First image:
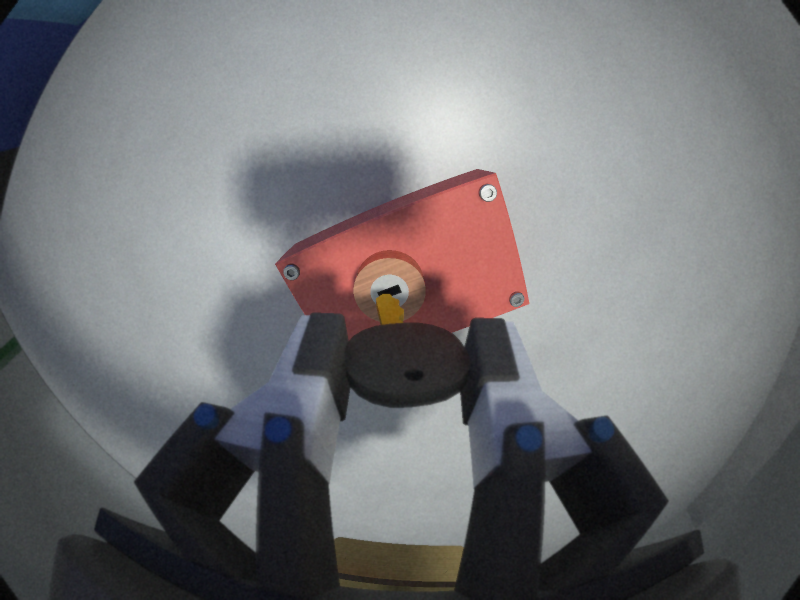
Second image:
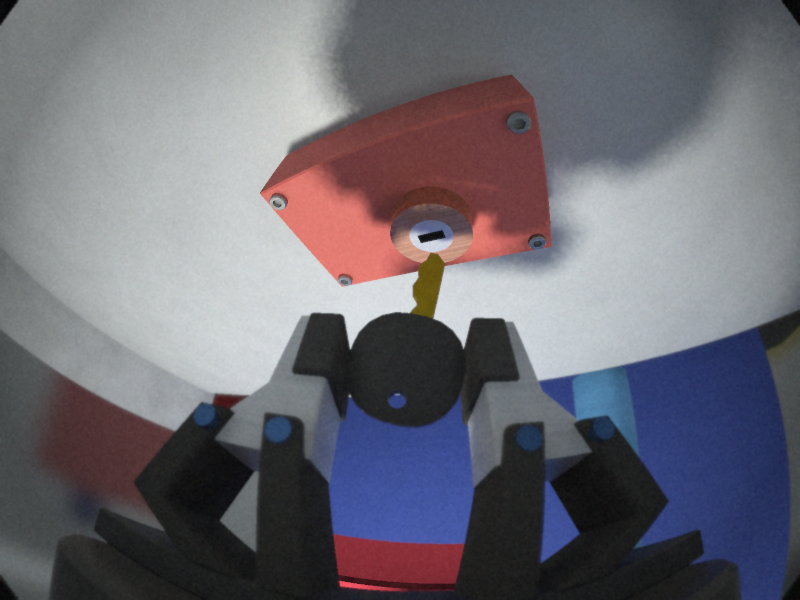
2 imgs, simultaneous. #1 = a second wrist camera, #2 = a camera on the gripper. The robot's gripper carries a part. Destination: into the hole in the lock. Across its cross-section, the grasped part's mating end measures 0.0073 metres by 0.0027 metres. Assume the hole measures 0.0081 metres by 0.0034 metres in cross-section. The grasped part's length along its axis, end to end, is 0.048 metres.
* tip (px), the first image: [386, 297]
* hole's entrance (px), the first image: [389, 292]
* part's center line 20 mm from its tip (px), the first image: [396, 327]
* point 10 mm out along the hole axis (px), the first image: [389, 306]
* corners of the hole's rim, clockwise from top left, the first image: [376, 292], [398, 284], [402, 292], [380, 300]
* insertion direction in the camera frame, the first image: [-0.01, -0.46, 0.89]
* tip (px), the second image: [433, 256]
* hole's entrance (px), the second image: [431, 236]
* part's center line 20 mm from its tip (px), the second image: [419, 315]
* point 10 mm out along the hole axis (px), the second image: [430, 261]
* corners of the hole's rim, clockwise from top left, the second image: [417, 235], [442, 229], [445, 237], [420, 243]
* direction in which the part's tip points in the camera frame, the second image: [0.24, -0.83, 0.50]
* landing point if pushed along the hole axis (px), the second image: [434, 240]
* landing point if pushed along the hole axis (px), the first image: [386, 288]
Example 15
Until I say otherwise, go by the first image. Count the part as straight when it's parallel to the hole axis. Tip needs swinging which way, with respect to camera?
Toward the camera.
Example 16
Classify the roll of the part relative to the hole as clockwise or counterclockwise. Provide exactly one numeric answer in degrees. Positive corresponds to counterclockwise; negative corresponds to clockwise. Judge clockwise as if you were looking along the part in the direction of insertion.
-23
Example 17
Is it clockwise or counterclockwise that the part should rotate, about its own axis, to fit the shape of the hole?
counterclockwise
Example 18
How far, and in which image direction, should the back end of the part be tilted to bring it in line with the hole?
9° to the left
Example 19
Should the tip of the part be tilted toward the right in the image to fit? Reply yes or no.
yes
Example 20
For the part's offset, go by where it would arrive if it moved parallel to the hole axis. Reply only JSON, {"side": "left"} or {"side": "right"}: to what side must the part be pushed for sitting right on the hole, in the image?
{"side": "right"}
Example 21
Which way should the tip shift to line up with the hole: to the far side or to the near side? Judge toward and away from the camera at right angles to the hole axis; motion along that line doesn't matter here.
far side
